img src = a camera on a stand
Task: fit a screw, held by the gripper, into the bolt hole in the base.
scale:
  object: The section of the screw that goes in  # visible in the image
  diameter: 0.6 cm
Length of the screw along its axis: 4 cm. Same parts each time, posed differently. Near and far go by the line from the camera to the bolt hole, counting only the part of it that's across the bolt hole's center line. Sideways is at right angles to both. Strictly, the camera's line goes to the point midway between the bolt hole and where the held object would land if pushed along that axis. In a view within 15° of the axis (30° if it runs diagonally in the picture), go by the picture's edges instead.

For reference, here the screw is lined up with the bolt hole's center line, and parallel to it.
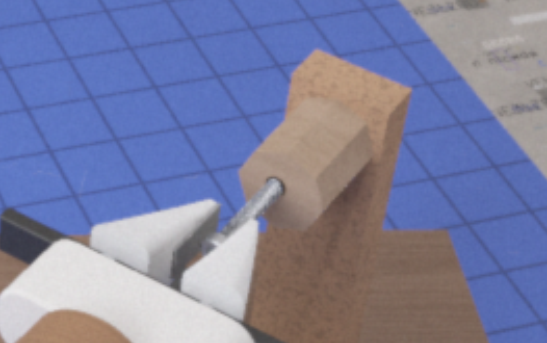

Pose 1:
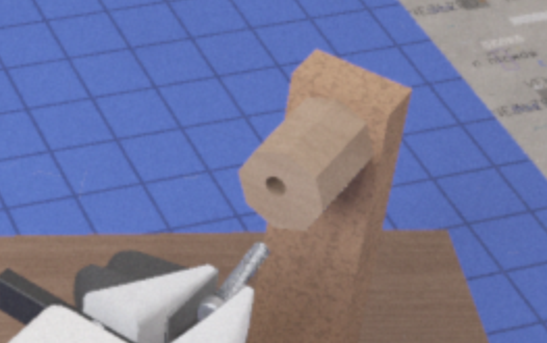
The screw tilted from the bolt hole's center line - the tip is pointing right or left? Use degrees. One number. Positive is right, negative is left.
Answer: -3.0
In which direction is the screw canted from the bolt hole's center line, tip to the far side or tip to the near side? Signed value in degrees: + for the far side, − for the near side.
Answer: +5.2
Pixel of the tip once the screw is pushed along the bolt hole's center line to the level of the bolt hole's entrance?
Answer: (271, 238)
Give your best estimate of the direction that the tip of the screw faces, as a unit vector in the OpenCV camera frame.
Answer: [0.49, -0.46, 0.74]
